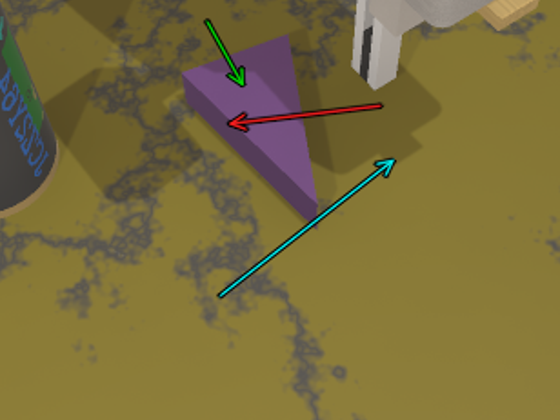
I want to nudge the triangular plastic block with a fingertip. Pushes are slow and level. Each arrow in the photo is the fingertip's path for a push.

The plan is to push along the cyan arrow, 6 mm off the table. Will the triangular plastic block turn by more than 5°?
Yes.
